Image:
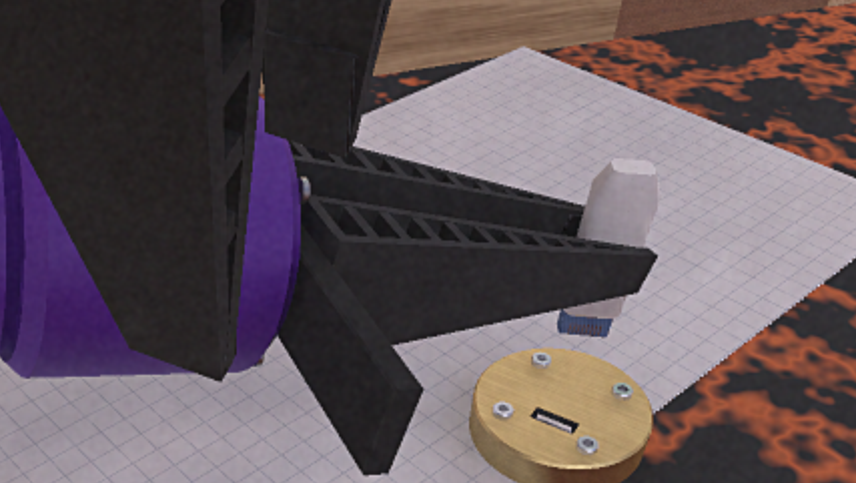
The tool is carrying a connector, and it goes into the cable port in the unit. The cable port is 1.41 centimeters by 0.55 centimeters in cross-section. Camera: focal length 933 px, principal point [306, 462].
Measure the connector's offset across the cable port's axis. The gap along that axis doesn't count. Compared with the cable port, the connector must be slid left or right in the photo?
Left
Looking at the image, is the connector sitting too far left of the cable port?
No
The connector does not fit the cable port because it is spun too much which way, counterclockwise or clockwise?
counterclockwise
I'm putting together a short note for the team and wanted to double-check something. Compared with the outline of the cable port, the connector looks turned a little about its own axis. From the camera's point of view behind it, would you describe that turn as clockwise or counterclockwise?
Counterclockwise
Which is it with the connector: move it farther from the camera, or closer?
Move it closer to the camera, 4.8 mm.
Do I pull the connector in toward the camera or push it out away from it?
Pull it in toward the camera, 4.8 mm.
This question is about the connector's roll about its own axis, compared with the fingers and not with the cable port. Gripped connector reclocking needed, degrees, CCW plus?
+27°
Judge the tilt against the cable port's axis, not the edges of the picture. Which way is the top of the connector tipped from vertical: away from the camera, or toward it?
away
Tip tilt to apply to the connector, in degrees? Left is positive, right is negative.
-3°
